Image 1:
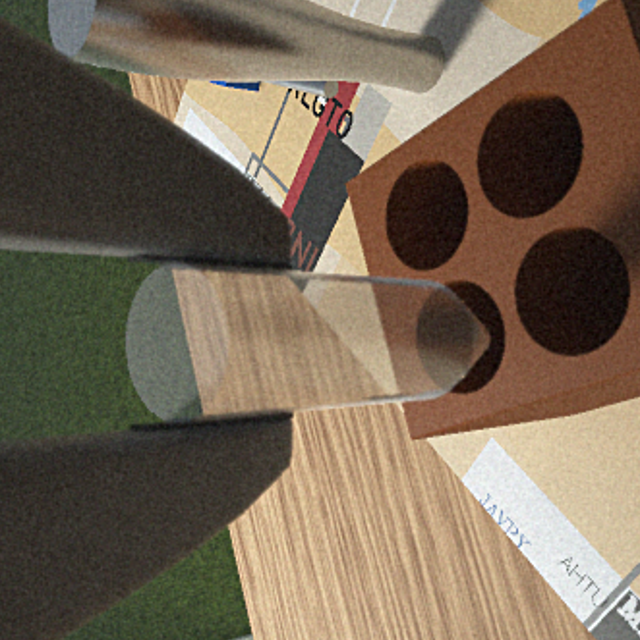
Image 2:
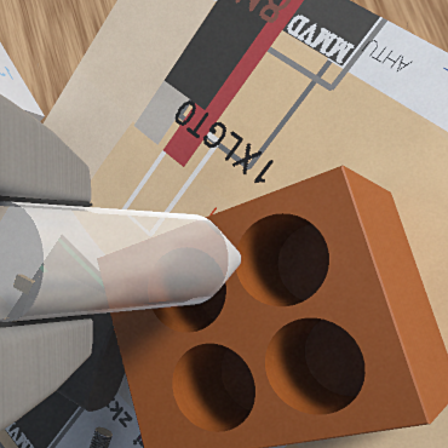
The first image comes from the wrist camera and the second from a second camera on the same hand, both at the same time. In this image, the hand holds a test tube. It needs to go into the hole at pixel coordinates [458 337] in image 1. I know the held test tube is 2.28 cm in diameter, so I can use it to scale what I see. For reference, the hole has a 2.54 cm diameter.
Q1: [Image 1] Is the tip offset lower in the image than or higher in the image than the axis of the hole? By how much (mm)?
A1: lower, 0.7 mm
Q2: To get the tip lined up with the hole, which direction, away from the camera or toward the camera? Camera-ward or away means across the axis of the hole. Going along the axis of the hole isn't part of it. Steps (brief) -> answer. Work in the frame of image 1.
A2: Image 1: tip at [477, 339], hole at [458, 337]
Image 2: tip at [231, 258], hole at [280, 260]
Let g be the gap along the axis, d the offset away from image 1's camera, and s the offset downward in image 1
s ≈ 0.7 mm
In image 1 it looks -3.9 mm out along the axis: 0.66 g + 0.75 d = -3.9
In image 2 it looks 12.5 mm out along the axis: 0.31 g - 0.94 d + 0.13 s = 12.5
Solving: g = 6.6 mm, d = -11.0 mm
=> away
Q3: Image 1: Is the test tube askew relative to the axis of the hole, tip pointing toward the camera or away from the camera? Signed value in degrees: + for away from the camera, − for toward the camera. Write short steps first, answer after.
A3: If it were straight, the test tube would be seen about 40° from end-on
It's seen about 31° from end-on
Its tail end leans 40 - 31 = 9° toward the camera, so its tip points away from the camera
=> 9
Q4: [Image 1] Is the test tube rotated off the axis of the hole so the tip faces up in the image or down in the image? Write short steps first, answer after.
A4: Tip at [477, 339]
50 mm back along its center line: [317, 341]
If it were straight, that would be at [286, 351]
The difference has a component of 8.5 px up in the image
At about 5.87 px/mm, that's 8.5 / 5.87 = 1.4 mm
Its tail end leans asin(1.4 / 50) = 2° that way, so its tip points down in the image
=> down
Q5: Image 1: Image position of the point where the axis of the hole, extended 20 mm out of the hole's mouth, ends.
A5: [393, 341]
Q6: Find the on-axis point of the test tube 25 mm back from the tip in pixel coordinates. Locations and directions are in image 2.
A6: [177, 259]
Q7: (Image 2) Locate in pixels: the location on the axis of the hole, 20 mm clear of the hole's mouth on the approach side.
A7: [253, 257]
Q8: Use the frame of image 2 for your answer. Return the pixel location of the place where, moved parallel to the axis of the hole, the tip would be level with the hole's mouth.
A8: [241, 259]
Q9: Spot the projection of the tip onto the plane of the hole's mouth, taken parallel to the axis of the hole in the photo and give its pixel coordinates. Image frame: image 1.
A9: [499, 337]
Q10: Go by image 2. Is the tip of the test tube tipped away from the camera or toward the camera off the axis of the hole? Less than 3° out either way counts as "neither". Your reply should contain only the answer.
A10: toward
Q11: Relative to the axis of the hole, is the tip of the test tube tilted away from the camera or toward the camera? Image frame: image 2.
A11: toward
